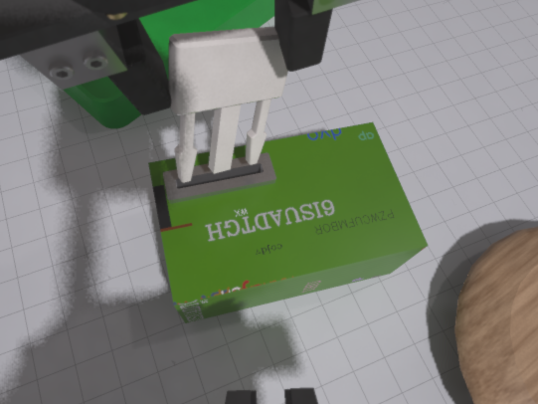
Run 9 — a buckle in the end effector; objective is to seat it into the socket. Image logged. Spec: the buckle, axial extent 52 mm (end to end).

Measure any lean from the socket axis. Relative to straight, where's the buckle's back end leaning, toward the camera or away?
It's leaning away from the camera.
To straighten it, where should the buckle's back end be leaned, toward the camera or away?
It should be leaned toward the camera.
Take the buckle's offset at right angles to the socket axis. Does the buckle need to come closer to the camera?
No.
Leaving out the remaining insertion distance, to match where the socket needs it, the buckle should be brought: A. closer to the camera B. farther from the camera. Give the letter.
B
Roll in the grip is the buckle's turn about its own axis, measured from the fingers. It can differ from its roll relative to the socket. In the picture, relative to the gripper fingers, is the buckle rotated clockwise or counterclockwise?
It's rotated counterclockwise.
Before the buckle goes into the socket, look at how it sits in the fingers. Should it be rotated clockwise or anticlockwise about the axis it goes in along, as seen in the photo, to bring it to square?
It should be rotated clockwise.
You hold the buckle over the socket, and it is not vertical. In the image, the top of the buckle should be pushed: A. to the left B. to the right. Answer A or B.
A
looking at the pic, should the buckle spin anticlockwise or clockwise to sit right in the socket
clockwise
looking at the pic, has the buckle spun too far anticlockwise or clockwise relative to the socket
anticlockwise
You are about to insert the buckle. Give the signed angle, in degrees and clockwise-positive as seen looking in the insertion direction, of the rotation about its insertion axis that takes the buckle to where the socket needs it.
+15°
